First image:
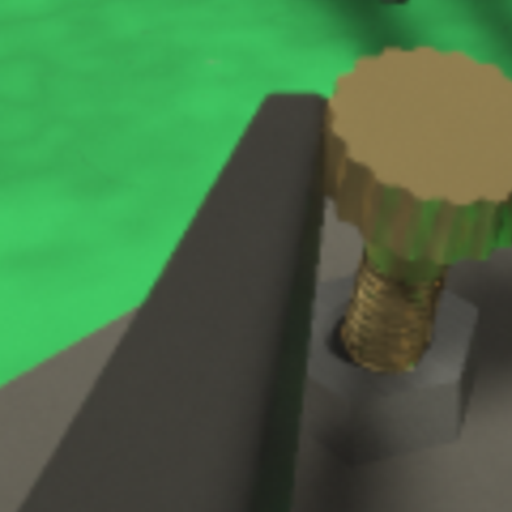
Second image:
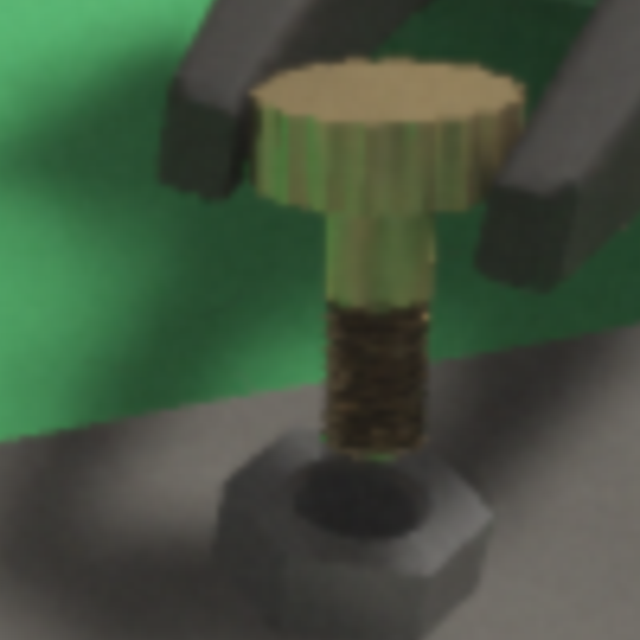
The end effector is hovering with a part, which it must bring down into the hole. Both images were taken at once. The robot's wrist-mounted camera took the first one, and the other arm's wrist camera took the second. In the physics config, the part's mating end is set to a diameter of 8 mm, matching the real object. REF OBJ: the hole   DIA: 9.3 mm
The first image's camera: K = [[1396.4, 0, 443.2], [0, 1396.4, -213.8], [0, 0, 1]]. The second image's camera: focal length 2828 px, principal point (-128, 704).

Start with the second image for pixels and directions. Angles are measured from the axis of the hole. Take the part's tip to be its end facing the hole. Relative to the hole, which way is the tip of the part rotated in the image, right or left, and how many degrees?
Right, 9 degrees
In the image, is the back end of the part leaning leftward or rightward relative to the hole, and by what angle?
Leftward, 9°
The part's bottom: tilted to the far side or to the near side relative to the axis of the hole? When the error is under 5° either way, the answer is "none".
near side
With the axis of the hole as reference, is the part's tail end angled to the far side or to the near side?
far side
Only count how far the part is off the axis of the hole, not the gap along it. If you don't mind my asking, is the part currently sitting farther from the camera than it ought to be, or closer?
farther
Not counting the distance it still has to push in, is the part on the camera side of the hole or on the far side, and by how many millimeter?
On the far side, 4.3 mm.
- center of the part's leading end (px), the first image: (384, 340)
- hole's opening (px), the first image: (379, 329)
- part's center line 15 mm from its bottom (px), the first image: (415, 220)
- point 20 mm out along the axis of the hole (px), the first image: (377, 145)
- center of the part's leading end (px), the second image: (372, 442)
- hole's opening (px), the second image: (358, 497)
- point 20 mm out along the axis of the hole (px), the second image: (407, 262)
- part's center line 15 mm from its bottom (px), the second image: (379, 247)
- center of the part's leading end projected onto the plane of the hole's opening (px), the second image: (367, 467)
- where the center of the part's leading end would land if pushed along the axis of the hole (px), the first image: (384, 360)
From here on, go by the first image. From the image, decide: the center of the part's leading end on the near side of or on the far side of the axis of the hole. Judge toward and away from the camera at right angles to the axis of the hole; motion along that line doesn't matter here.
near side
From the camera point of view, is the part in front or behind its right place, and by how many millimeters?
In front, 4.3 mm
